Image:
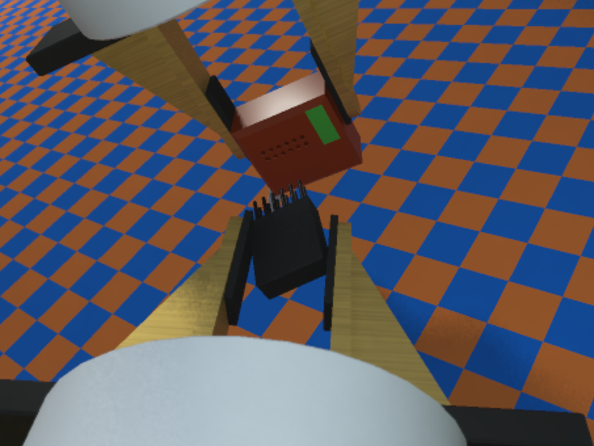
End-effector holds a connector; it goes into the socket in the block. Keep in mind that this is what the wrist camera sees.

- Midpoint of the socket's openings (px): (284, 148)
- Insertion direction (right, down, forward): [-0.02, -0.67, 0.74]
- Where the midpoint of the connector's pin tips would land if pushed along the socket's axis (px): (283, 139)
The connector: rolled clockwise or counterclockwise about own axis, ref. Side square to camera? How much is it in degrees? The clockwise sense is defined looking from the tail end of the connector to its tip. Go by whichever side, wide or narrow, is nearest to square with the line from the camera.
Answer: 19.4 deg counterclockwise
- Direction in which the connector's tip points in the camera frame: [-0.20, -0.67, 0.71]
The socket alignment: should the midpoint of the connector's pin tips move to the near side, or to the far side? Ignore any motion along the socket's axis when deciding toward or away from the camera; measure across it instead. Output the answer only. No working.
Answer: Far side
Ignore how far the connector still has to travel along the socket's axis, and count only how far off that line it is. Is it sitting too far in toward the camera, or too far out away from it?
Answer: Too far in toward the camera
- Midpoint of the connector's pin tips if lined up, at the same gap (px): (280, 204)
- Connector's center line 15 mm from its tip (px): (287, 236)
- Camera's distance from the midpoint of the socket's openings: 16.6 cm
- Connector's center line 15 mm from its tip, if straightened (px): (275, 236)
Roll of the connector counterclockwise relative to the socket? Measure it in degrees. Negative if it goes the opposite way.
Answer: -1.3
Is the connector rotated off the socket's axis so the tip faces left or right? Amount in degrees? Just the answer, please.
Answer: 10.2 deg left
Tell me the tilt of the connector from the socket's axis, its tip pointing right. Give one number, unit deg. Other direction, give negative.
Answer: -10.2
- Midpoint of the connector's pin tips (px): (279, 195)
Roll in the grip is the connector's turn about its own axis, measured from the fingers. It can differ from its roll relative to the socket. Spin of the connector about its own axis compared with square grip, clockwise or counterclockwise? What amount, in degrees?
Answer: 25.3 deg counterclockwise
